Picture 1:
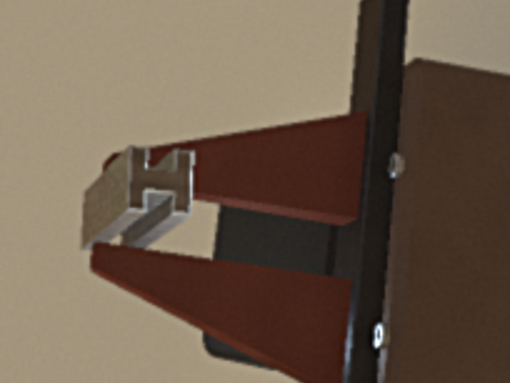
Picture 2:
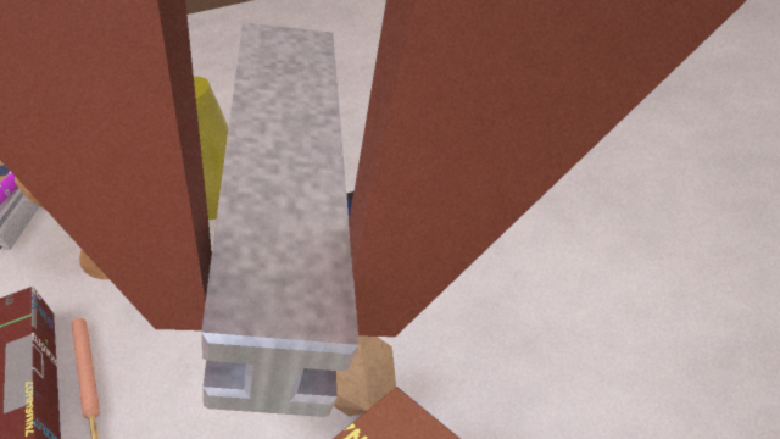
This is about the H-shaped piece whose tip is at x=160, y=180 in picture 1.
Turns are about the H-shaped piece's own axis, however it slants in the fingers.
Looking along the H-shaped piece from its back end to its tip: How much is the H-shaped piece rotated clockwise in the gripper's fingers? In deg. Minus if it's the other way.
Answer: +5
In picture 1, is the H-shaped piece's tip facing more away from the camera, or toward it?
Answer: toward
